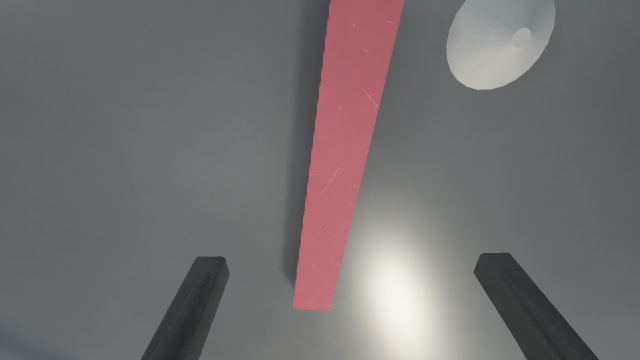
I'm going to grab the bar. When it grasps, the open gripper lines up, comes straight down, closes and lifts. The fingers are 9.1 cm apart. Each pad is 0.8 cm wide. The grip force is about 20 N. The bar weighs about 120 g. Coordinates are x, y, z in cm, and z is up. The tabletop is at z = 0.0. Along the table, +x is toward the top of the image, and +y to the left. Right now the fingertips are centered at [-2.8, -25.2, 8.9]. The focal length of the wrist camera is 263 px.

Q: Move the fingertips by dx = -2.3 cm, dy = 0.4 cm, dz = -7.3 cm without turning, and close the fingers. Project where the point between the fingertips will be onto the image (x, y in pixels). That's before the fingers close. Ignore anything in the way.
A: [331, 203]

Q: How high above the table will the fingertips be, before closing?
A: 1.6 cm

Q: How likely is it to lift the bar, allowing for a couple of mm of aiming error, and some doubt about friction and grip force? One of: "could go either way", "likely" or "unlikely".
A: likely
